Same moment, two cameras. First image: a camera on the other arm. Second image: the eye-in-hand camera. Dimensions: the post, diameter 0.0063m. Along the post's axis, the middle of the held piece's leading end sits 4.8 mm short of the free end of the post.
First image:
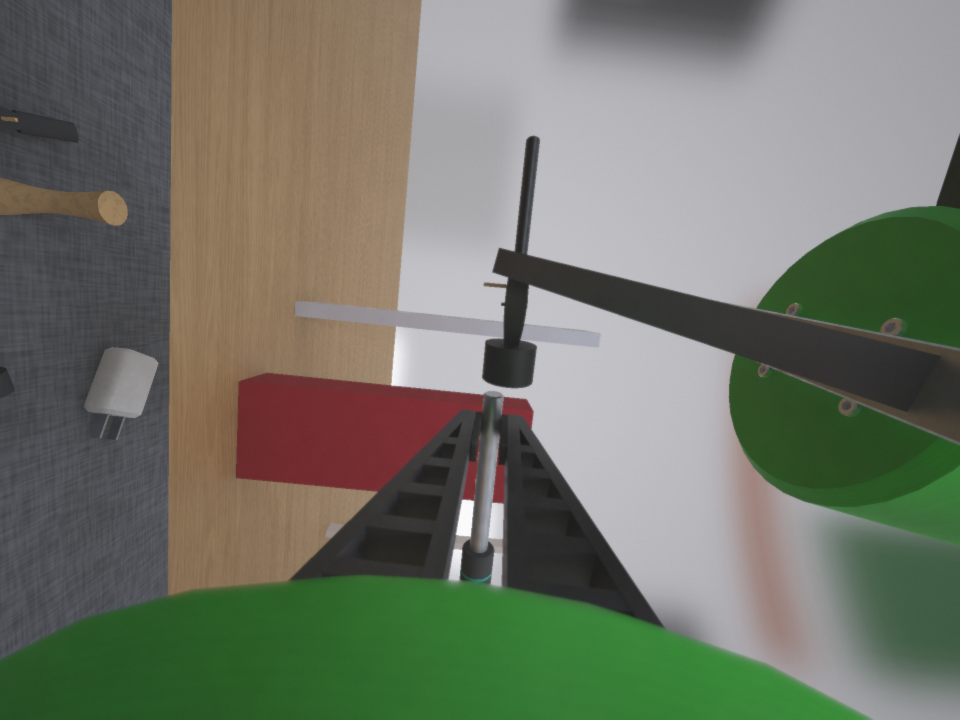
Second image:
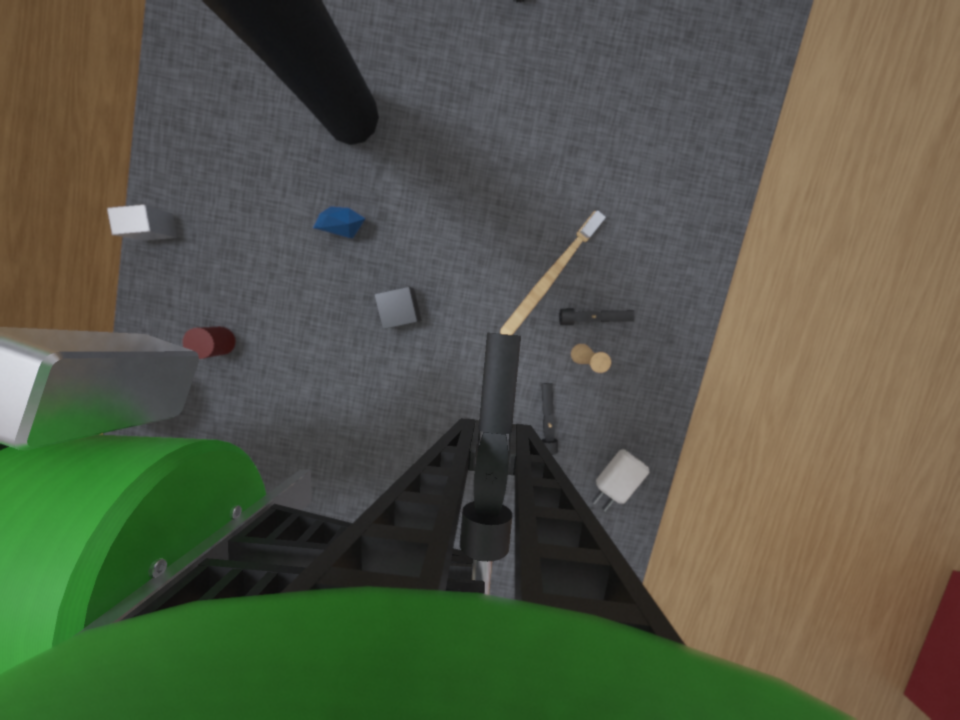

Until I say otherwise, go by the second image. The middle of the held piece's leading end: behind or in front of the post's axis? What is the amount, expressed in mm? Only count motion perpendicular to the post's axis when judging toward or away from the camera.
In front, 3.7 mm
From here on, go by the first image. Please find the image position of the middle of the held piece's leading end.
(507, 380)
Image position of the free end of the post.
(493, 393)
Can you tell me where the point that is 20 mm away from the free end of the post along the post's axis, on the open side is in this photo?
(500, 330)
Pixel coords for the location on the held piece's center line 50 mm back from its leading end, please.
(525, 208)
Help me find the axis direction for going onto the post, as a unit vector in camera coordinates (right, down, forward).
[-0.09, 0.96, 0.25]
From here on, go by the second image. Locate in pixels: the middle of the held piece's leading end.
(484, 546)
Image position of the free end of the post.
(483, 554)
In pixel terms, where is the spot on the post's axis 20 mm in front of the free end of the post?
(488, 495)
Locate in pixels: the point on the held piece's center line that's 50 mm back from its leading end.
(498, 390)
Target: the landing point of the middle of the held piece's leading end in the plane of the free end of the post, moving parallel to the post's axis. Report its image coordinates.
(482, 561)
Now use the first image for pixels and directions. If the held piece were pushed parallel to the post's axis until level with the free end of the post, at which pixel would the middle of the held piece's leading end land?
(505, 394)
